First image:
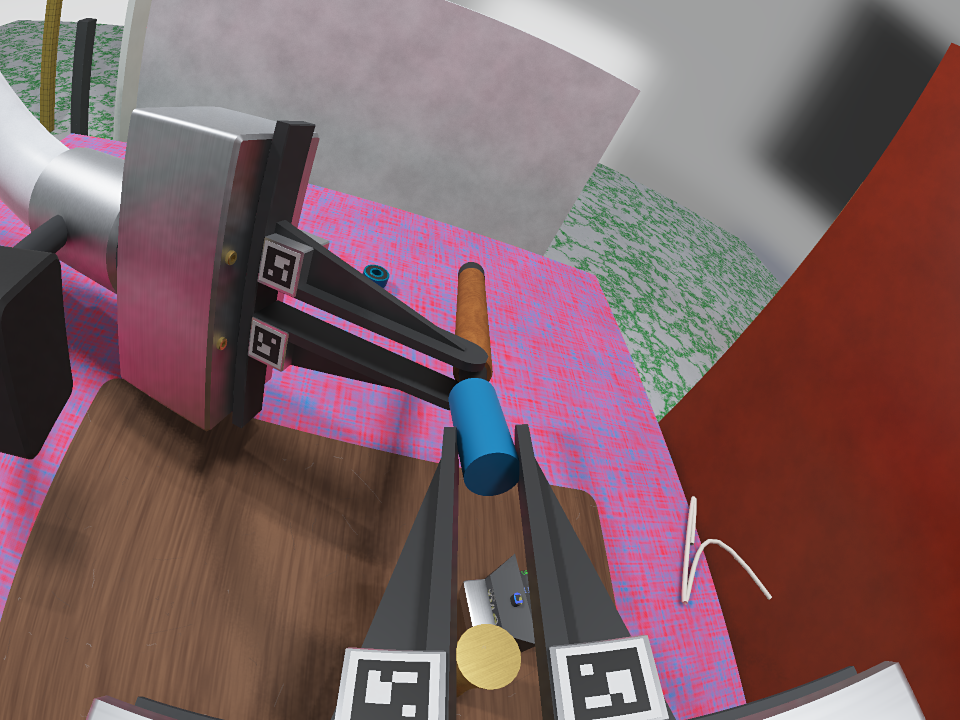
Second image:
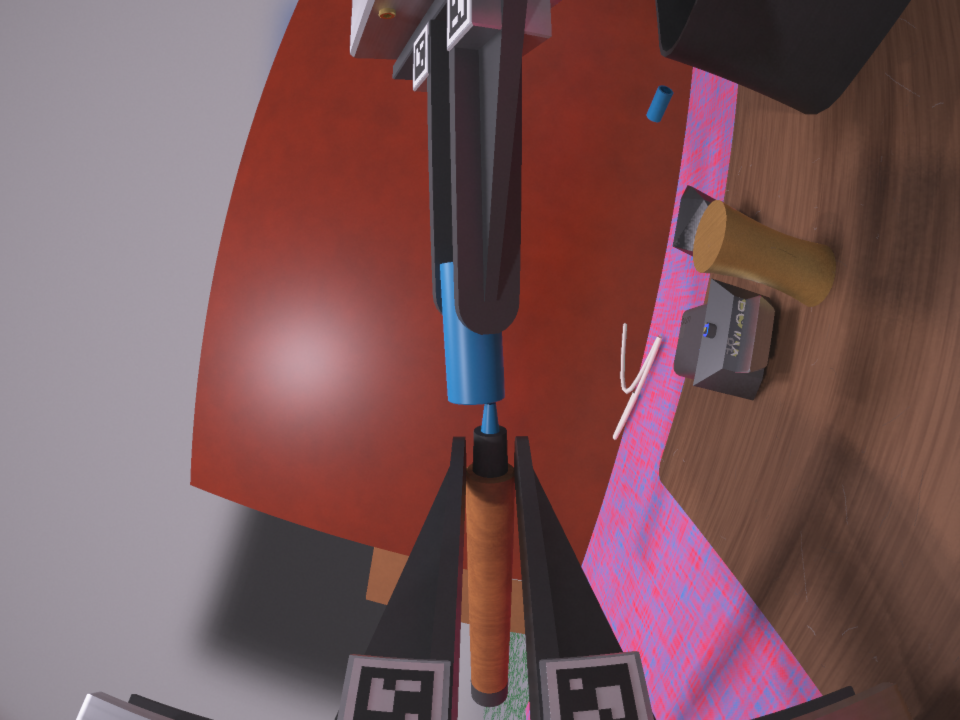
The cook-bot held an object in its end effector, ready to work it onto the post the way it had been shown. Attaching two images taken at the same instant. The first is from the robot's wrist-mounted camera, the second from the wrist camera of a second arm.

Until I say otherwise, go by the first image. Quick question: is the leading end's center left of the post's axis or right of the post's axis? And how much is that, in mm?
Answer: 0.3 mm left
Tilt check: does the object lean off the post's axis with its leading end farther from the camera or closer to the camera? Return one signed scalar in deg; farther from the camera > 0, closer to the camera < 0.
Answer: 0
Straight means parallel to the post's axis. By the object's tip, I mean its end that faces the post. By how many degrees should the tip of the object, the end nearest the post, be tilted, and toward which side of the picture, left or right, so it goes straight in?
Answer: 8° to the right
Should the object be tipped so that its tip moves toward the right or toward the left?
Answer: Its tip should move toward the right.
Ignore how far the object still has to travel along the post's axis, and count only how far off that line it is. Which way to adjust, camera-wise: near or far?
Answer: Far.
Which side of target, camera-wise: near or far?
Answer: Near.
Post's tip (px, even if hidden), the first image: [473, 405]
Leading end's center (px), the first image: [472, 398]
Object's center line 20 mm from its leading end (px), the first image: [483, 437]
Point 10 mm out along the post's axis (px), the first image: [473, 424]
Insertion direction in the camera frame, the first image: [-0.02, -0.49, 0.87]
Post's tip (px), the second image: [490, 402]
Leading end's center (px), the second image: [476, 398]
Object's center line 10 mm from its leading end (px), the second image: [474, 361]
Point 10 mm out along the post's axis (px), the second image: [490, 366]
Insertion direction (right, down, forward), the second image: [0.01, 0.97, 0.25]
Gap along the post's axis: 1.7 mm
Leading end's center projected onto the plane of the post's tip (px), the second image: [476, 405]
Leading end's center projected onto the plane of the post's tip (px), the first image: [472, 395]
